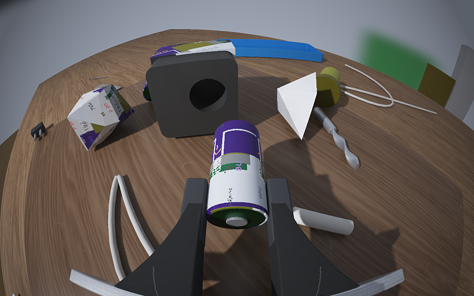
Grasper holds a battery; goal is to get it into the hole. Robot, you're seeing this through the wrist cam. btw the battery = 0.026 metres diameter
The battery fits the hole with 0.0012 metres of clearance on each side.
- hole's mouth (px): (208, 95)
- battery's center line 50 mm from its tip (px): (236, 220)
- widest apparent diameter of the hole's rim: 37 px
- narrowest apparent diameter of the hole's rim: 33 px
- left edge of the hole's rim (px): (189, 98)
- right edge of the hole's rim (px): (226, 93)
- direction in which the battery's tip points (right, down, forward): [0.00, -0.73, 0.69]
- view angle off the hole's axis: 27 degrees
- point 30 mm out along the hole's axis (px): (209, 118)
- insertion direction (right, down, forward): [-0.14, -0.68, 0.72]
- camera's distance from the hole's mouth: 14.3 cm
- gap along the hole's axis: 45.4 mm
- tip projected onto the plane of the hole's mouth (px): (228, 99)
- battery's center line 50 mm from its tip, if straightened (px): (254, 216)

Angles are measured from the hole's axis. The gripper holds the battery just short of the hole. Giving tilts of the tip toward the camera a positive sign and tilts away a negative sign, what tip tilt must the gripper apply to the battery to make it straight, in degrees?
-3°

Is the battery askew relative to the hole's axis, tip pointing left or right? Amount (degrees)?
right, 8 degrees

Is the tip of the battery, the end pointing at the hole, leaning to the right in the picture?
Yes

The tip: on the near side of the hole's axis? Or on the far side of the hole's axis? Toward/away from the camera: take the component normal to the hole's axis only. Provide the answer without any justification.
far side

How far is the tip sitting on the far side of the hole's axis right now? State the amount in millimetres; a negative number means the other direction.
+5.4
